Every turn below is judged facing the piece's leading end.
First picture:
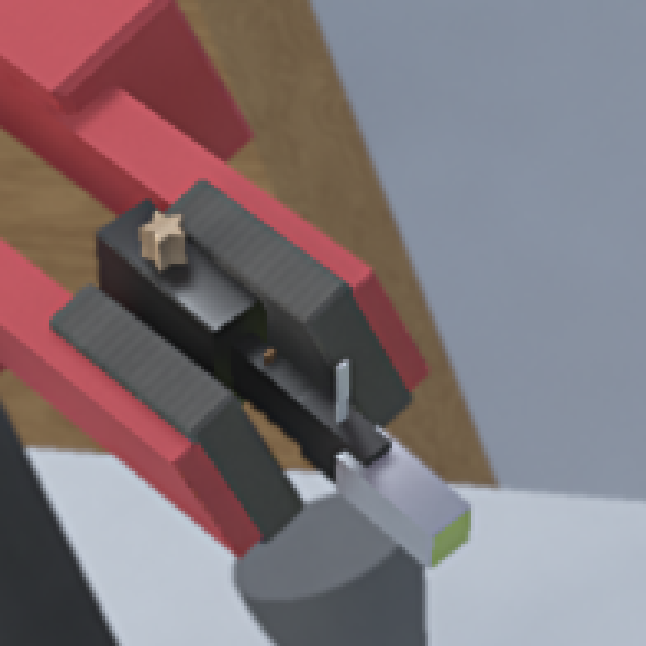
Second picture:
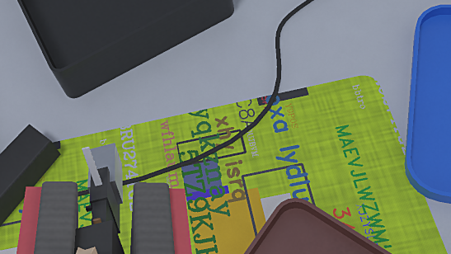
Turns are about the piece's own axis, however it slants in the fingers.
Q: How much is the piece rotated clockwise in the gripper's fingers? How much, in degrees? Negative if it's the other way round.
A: 17.3

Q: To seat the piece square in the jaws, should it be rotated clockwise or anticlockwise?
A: anticlockwise
